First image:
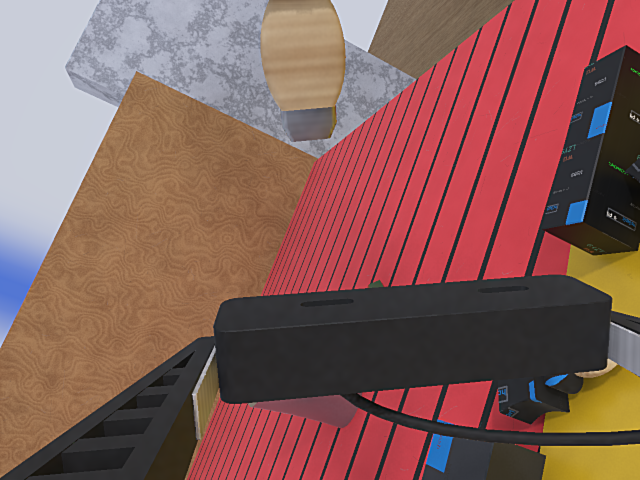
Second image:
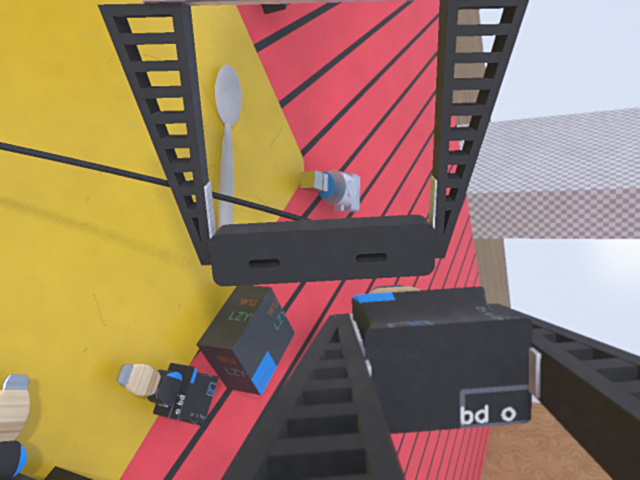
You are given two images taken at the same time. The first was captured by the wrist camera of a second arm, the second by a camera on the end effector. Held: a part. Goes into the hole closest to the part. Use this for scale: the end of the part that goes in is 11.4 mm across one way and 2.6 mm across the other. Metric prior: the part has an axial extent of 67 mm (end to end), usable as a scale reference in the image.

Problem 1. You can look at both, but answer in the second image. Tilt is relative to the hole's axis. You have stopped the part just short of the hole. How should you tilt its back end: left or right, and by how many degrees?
Left, 4°
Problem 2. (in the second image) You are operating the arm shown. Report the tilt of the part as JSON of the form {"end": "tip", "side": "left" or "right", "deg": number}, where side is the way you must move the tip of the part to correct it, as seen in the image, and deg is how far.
{"end": "tip", "side": "right", "deg": 4}
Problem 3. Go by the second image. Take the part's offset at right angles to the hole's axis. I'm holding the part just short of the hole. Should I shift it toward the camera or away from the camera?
I should shift it away from the camera.
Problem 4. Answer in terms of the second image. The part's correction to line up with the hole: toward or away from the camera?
Away
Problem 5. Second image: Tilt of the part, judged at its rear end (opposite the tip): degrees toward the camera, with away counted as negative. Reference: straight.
6°
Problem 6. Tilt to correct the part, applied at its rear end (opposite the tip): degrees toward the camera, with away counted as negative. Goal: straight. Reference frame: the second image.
-6°
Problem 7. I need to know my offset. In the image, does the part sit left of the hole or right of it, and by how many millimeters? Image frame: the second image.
Right of it, 2 mm
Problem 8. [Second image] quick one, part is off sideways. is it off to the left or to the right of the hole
to the right
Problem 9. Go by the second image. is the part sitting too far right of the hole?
yes
